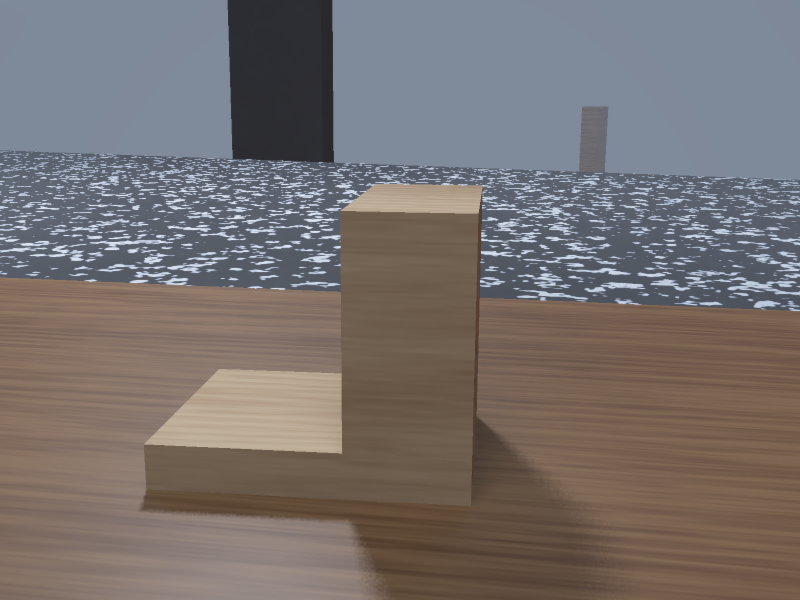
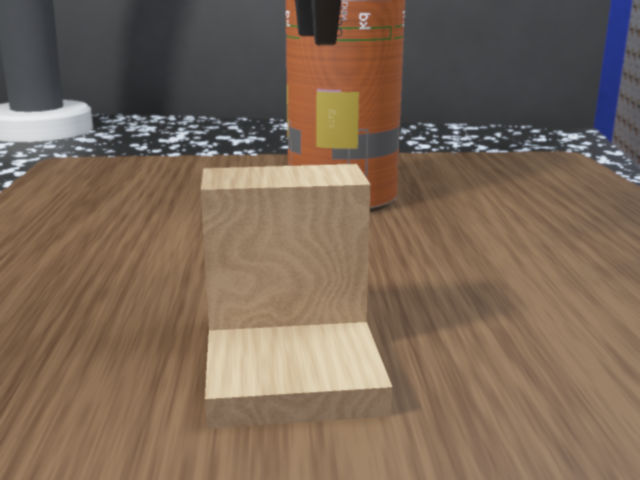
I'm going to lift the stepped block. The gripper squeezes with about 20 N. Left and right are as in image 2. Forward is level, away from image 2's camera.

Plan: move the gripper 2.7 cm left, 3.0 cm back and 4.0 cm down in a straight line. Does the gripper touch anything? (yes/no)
no
